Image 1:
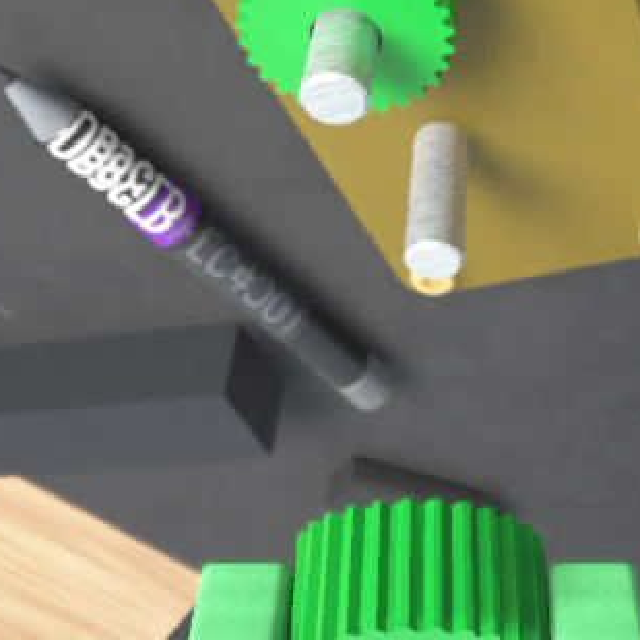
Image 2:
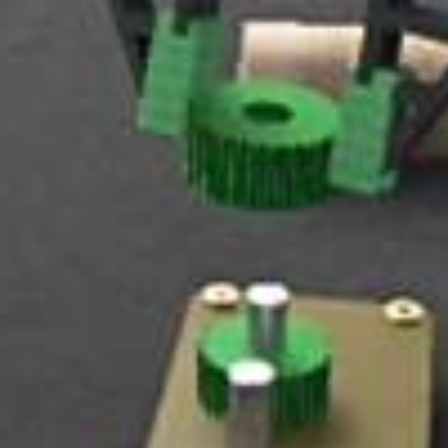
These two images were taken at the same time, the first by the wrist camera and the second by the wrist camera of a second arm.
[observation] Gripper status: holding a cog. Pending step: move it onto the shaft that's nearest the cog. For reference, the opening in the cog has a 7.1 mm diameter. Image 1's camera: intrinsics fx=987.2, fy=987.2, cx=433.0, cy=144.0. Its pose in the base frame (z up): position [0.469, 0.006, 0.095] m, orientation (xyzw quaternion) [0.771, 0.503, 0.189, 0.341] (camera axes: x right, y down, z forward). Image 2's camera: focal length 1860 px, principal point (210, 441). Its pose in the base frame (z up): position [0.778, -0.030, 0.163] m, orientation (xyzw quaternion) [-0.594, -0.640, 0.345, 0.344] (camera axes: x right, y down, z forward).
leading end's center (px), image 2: (262, 177)

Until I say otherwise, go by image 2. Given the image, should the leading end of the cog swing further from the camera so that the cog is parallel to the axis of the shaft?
no

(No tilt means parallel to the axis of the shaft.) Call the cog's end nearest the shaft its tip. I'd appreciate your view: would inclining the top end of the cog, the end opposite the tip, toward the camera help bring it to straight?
No
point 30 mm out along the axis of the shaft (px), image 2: (260, 179)
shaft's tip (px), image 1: (433, 263)
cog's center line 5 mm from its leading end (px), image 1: (419, 611)
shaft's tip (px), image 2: (251, 372)

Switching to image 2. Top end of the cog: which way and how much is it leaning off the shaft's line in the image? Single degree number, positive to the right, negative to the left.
2°

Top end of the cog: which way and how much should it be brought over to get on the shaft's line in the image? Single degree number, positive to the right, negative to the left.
-2°
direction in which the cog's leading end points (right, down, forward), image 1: [0.00, -0.73, 0.68]
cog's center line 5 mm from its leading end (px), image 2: (265, 143)
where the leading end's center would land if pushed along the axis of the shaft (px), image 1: (437, 265)
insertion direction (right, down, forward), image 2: [-0.03, 0.85, 0.53]
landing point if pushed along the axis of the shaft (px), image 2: (252, 373)
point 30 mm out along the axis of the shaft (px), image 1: (415, 541)
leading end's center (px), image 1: (420, 550)
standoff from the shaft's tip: 3.06 cm
